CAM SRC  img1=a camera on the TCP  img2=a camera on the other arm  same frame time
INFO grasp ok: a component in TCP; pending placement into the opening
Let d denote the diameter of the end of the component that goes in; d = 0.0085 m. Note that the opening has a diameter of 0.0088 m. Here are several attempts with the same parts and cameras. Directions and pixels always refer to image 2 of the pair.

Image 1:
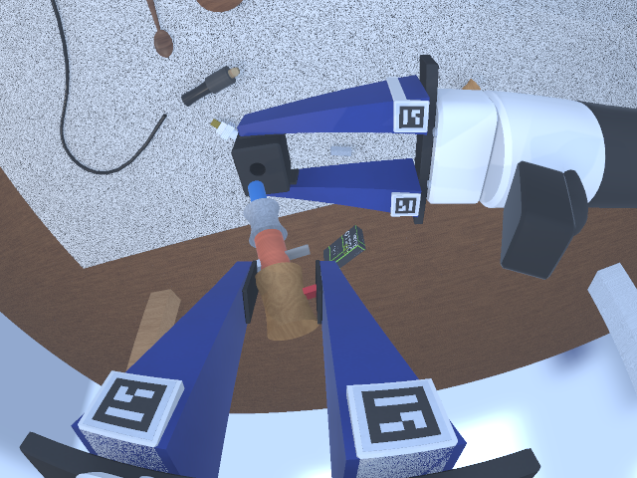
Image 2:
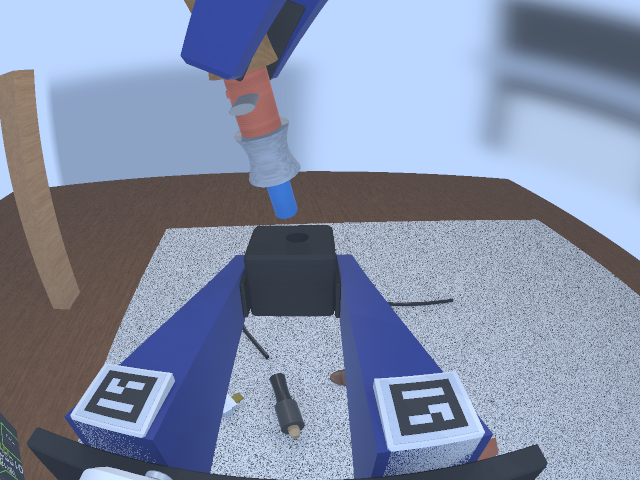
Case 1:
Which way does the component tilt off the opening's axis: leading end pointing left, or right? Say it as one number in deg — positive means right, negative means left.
+12
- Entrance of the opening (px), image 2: (297, 236)
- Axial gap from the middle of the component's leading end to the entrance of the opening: 10.0 mm

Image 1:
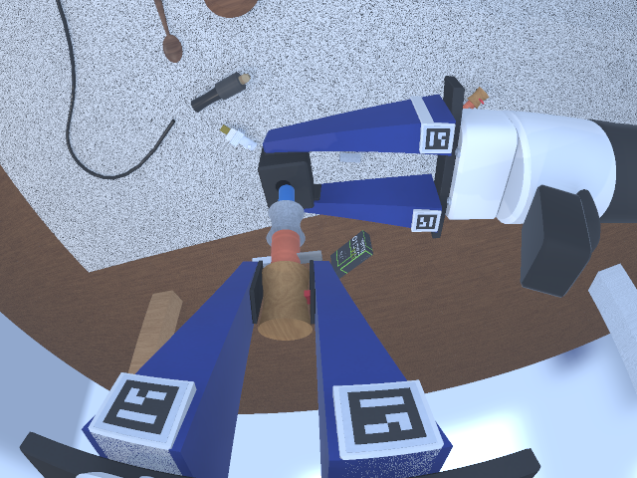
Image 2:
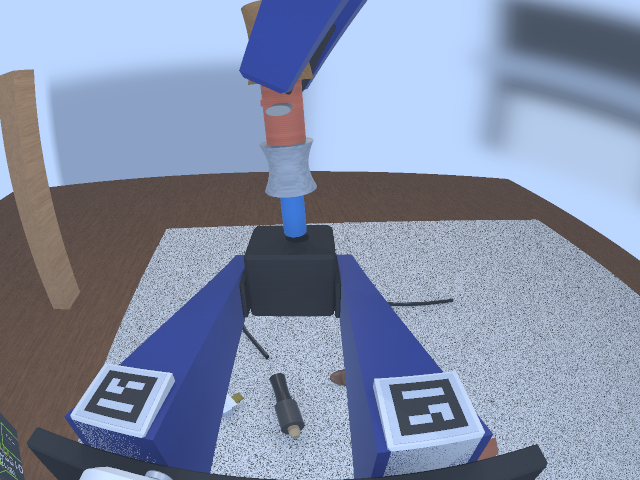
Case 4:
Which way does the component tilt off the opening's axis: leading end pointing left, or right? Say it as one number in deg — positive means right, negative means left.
+4
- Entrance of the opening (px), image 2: (297, 236)
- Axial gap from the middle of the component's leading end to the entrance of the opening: 2.9 mm
